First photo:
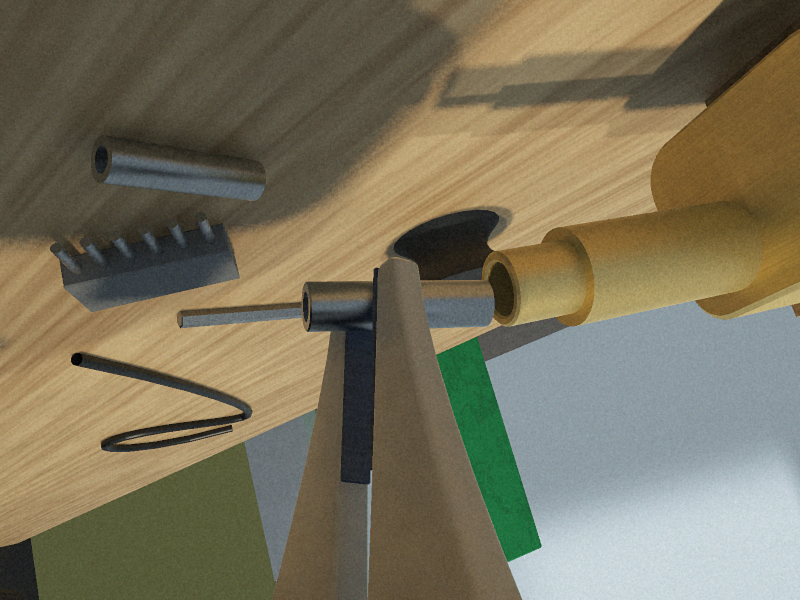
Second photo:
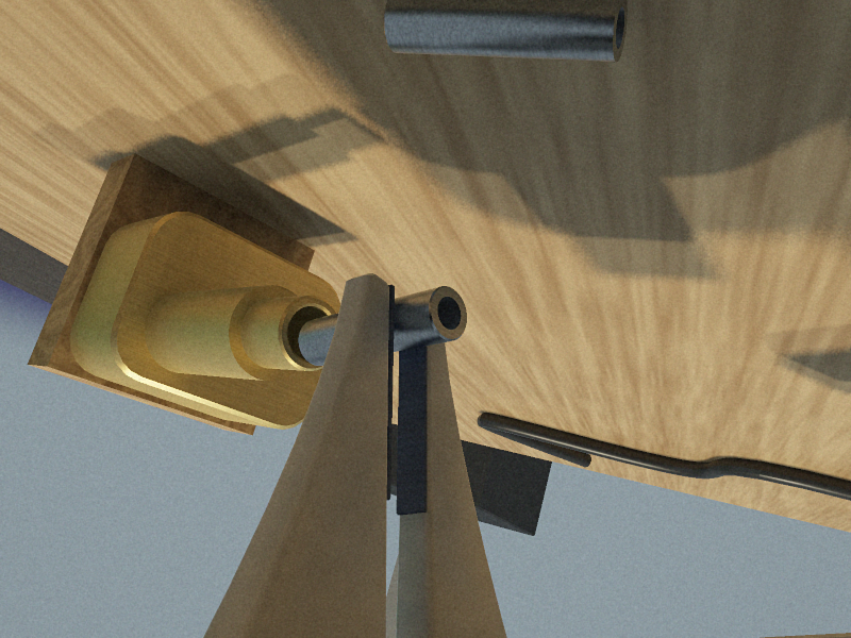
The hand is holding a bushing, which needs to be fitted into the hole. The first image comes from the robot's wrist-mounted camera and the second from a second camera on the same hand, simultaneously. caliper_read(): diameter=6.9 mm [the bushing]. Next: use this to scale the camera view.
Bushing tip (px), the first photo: (484, 303)
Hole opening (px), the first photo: (498, 289)
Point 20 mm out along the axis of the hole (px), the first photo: (372, 313)
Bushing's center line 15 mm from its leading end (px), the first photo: (386, 305)
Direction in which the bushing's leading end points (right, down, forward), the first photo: [0.95, -0.02, 0.31]
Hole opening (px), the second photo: (312, 333)
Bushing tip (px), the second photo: (317, 342)
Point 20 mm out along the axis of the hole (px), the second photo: (398, 333)
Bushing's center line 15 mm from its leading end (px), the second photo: (386, 327)
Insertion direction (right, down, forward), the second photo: [-0.67, 0.01, 0.74]
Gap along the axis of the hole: 2.7 mm
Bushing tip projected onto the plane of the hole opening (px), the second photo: (307, 342)
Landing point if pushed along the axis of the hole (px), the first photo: (500, 300)

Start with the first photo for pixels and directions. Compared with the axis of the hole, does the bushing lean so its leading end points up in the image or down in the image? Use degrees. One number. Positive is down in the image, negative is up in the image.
9

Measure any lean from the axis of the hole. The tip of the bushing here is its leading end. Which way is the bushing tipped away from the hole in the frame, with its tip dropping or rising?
dropping

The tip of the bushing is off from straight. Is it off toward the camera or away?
toward

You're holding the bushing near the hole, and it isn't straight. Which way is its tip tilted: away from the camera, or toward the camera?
toward

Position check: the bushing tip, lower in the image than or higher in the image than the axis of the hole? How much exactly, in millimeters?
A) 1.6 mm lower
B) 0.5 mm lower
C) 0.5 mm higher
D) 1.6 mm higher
A

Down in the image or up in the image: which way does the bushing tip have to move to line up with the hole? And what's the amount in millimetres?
1.6 mm up
